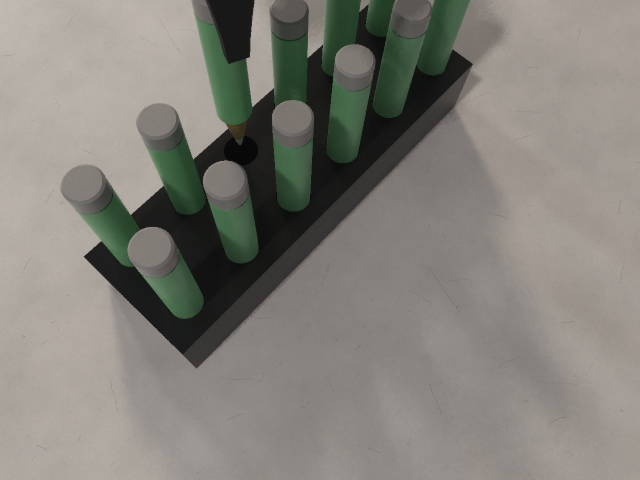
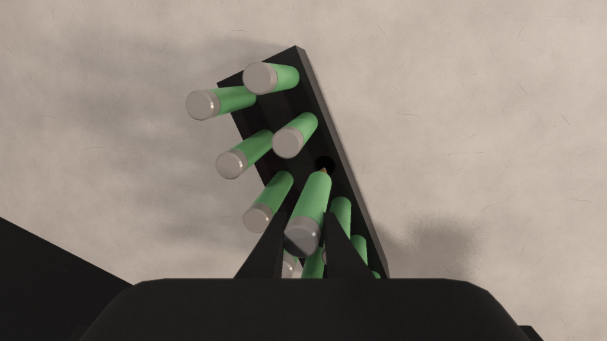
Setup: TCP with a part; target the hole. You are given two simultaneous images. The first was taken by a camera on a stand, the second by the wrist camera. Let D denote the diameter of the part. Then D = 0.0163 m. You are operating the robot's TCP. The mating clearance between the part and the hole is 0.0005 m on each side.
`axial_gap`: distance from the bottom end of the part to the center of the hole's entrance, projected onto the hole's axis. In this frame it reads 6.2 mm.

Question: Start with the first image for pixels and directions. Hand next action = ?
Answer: It's lined up and straight, so push it straight in.
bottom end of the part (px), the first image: [240, 143]
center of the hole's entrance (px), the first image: [241, 150]
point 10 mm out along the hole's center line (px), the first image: [239, 140]
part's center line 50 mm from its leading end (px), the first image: [229, 84]
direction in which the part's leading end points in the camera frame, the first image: [-0.03, 0.35, 0.94]
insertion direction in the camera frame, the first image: [-0.03, 0.35, 0.94]
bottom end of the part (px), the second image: [324, 168]
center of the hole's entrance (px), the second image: [324, 166]
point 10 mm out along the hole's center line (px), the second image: [323, 170]
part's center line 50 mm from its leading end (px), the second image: [315, 193]
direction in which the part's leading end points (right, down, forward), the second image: [0.16, -0.29, 0.94]
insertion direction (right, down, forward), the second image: [0.16, -0.29, 0.94]
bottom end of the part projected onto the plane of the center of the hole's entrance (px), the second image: [324, 166]
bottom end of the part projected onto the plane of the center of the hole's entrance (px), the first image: [241, 149]
